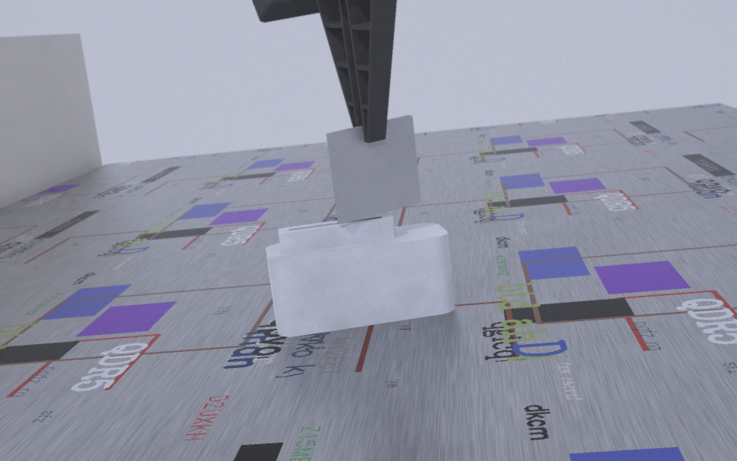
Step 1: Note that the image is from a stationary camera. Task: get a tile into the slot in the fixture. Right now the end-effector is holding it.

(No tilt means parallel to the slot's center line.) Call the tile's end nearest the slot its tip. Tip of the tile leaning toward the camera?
No
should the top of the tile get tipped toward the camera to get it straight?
no
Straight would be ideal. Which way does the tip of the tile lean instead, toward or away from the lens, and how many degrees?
Away from the lens, 6°
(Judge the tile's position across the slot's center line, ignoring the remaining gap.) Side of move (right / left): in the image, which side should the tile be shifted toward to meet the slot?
Left
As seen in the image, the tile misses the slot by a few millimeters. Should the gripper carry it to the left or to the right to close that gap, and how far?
To the left, 26.9 mm
